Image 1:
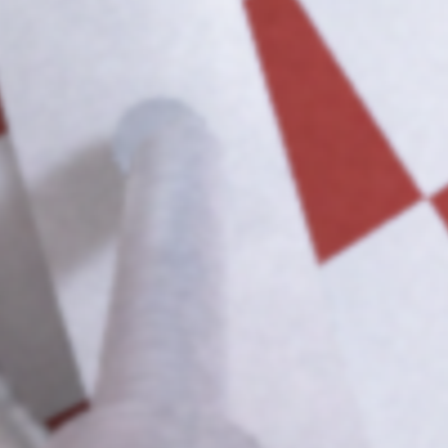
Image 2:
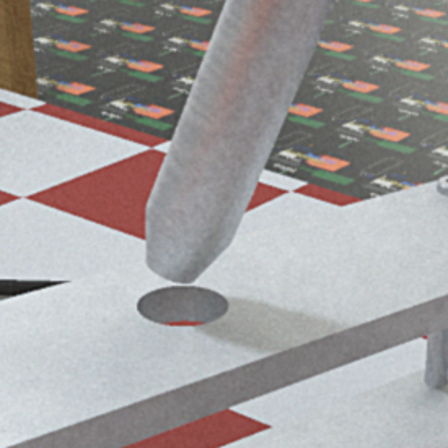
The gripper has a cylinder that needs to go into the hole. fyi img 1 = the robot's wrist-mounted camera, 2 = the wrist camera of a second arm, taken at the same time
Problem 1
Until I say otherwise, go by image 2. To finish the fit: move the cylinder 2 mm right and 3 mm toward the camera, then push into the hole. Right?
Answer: No. Swing the cylinder's rear end 21.9° left, pivoting on its tip. Then make that move, and slide it straight in.
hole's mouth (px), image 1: (160, 143)
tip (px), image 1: (183, 141)
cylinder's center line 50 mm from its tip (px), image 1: (166, 351)
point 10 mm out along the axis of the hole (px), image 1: (164, 152)
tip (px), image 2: (170, 270)
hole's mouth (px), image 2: (182, 305)
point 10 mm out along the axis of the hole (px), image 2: (181, 245)
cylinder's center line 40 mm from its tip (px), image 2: (270, 26)
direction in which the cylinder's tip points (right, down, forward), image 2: [-0.42, 0.80, 0.43]
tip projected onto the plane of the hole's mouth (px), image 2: (171, 297)
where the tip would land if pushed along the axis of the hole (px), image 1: (181, 138)
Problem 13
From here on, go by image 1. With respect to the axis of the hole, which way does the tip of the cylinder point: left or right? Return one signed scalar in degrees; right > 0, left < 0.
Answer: 5.7
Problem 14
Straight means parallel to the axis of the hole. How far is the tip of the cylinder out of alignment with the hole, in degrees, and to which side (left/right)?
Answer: 5.7 degrees, right
